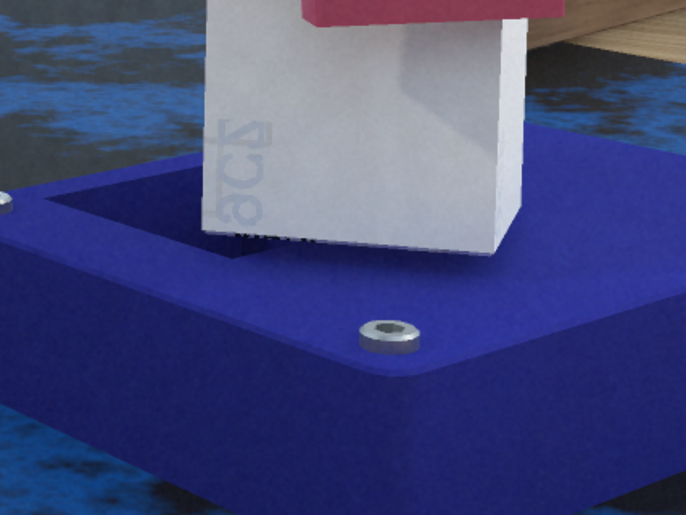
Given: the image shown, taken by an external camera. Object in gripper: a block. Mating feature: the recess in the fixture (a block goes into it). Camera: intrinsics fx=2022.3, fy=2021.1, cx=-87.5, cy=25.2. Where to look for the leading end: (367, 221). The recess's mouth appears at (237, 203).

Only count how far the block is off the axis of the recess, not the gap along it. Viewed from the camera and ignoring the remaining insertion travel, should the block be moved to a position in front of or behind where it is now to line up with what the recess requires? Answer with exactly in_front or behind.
behind
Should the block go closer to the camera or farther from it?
Farther
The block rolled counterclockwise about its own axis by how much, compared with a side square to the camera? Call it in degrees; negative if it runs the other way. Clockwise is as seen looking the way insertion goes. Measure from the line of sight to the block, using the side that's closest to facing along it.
-9
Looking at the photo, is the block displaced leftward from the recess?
No
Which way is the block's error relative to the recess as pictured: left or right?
Right
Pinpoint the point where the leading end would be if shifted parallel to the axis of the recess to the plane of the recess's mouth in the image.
(366, 235)
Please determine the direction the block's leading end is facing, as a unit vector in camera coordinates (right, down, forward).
[-0.01, 1.00, 0.09]
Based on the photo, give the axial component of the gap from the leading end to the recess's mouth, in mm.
1.4 mm
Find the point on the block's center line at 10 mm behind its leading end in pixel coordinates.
(370, 121)
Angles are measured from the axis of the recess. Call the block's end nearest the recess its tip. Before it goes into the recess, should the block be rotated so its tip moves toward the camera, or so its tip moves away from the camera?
It should be rotated so its tip moves away from the camera.
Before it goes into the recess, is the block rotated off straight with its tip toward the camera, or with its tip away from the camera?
It's rotated with its tip toward the camera.
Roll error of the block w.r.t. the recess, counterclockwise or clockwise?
Counterclockwise
